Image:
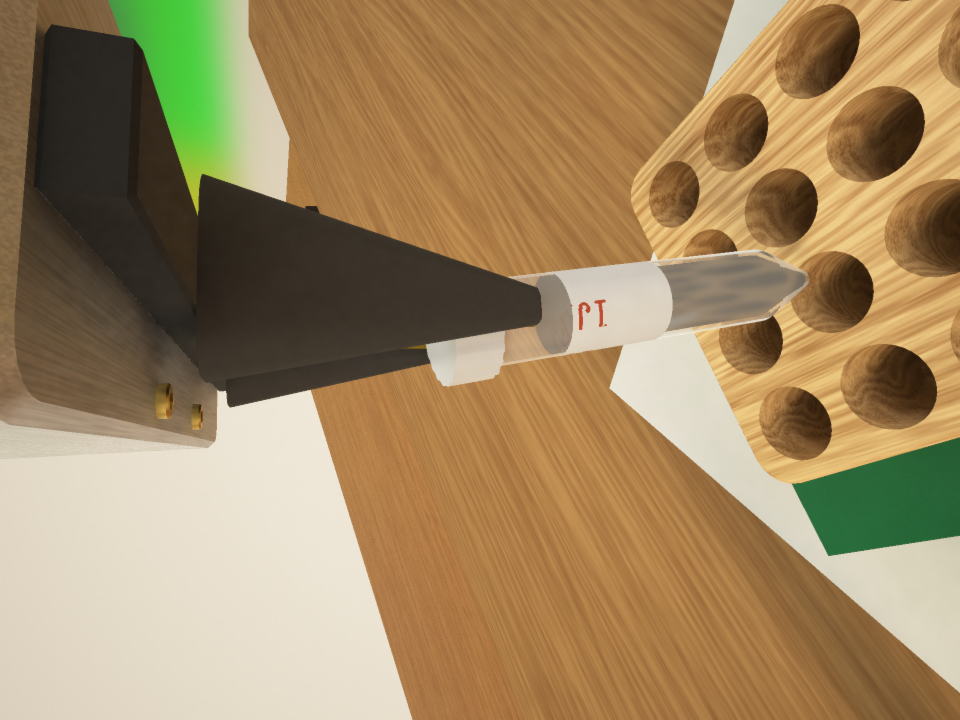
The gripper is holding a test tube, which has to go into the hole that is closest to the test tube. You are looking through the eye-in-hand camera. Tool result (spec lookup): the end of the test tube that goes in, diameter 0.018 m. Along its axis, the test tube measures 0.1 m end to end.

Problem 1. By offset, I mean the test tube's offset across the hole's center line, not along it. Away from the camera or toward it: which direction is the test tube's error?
Away from the camera.

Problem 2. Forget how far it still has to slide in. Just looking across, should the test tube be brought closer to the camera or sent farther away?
closer

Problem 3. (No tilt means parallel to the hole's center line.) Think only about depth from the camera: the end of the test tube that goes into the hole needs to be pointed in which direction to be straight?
Away from the camera

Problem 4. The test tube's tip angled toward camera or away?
toward

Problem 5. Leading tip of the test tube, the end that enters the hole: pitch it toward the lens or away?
Away

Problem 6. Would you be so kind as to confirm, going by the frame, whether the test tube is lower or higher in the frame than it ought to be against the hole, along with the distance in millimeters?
Higher, 4.4 mm

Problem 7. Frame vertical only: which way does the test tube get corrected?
Toward the bottom

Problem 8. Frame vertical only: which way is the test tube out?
Toward the top
